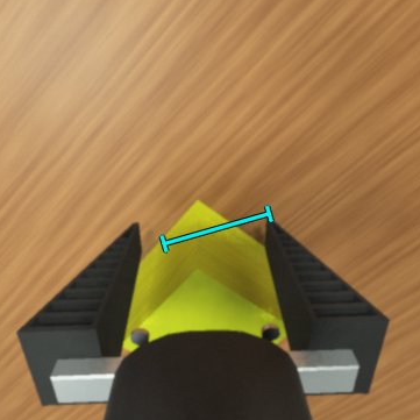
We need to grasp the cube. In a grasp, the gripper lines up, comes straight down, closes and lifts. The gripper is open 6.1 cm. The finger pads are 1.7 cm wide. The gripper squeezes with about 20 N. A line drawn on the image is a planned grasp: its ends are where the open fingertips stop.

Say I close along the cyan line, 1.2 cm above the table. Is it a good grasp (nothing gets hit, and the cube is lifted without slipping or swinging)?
No
